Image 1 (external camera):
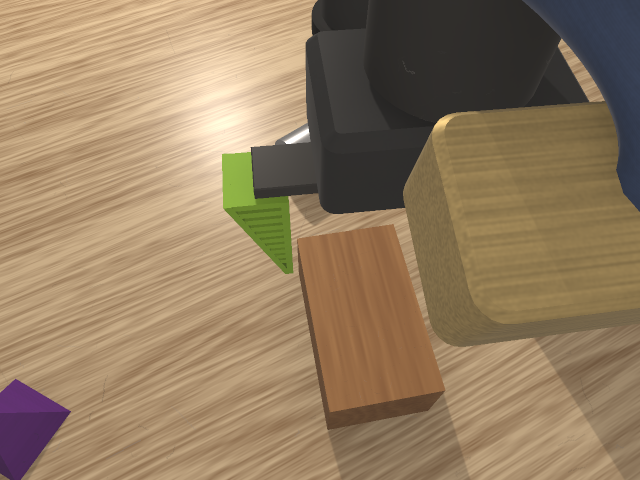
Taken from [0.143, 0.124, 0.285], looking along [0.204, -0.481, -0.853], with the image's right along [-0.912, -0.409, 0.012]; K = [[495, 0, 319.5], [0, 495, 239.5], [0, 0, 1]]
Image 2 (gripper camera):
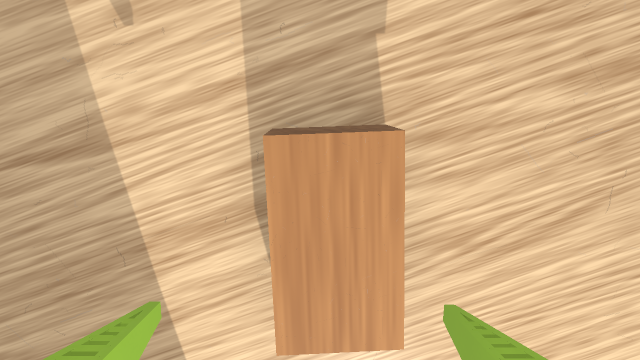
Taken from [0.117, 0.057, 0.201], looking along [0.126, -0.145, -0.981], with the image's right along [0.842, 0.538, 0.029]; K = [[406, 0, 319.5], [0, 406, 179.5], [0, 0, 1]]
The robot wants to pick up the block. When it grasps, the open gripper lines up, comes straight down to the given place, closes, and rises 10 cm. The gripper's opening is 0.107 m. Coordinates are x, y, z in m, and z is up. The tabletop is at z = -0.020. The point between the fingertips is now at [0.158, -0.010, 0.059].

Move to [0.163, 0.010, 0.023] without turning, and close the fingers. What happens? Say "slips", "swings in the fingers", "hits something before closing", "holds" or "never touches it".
holds
